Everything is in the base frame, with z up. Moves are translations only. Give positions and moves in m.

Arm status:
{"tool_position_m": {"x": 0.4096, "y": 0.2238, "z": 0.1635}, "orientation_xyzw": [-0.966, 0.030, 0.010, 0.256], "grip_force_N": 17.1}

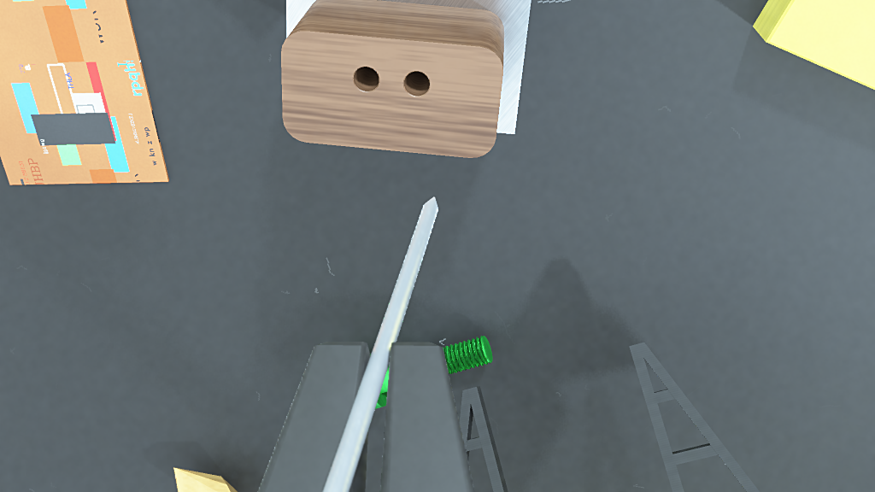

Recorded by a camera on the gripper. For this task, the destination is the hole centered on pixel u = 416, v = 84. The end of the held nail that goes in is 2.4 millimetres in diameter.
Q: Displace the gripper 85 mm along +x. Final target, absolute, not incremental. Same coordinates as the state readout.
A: {"x": 0.4946, "y": 0.2238, "z": 0.1635}
